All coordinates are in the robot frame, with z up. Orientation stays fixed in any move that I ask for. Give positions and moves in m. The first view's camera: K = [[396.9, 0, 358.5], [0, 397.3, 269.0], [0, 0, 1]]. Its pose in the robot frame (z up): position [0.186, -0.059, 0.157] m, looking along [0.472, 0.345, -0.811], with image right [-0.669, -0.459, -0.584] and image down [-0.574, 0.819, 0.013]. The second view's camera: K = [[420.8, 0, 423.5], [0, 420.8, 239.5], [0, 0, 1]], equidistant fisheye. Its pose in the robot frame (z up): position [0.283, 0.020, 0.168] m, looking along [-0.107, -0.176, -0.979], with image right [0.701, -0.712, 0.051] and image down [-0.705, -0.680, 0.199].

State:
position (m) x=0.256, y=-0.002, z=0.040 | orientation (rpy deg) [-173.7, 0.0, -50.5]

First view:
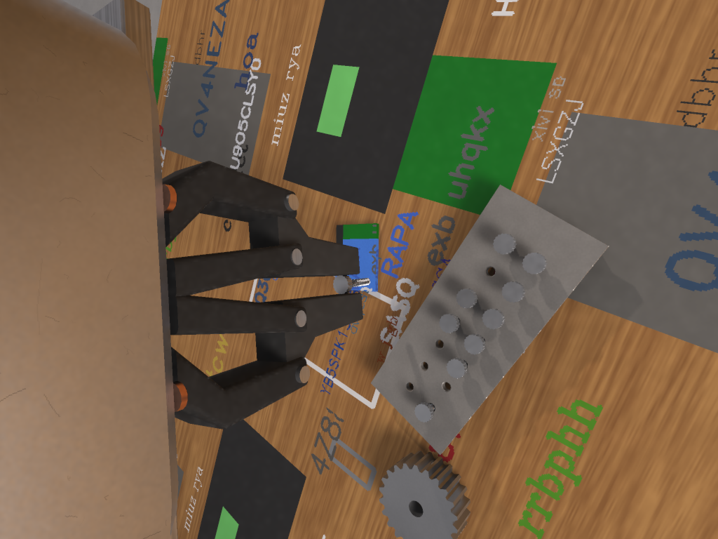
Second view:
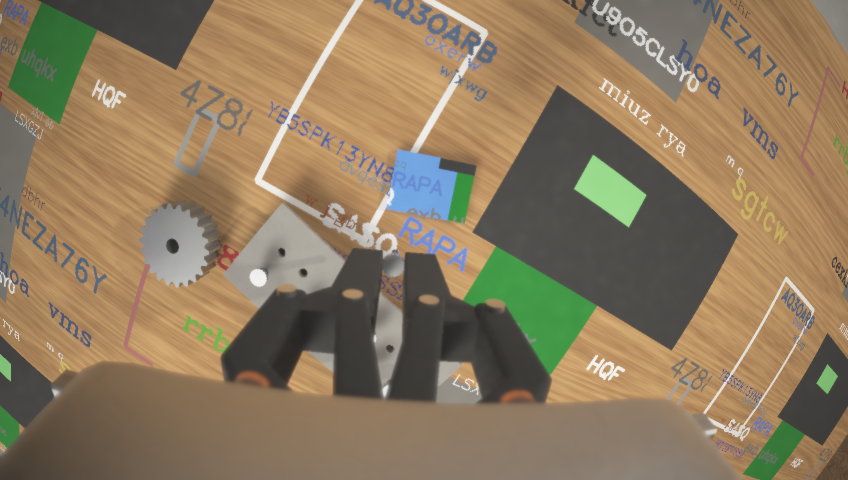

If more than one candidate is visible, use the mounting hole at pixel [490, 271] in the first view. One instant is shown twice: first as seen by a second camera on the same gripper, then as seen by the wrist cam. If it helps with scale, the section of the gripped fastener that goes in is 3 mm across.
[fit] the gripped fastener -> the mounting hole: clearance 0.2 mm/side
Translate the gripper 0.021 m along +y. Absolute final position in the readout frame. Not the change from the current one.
x=0.256, y=0.019, z=0.040
